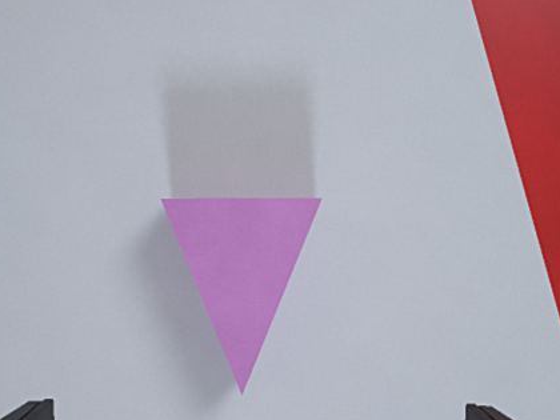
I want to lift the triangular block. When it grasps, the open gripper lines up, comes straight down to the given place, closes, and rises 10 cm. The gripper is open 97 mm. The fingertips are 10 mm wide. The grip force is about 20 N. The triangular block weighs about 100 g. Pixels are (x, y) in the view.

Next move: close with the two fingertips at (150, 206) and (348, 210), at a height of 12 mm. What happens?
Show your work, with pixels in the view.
Way in: clear.
The fingers overlap it by 21 mm from their tips.
Width at the pads: 73 mm
Once gripped, the pads press on it head-on.
Weight: about 100 g
Center of mass: (242, 262), 29 mm horizontally from the middle of where it's gripped
The pads can hold that.
Answer: It's held firmly, and lifts cleanly.
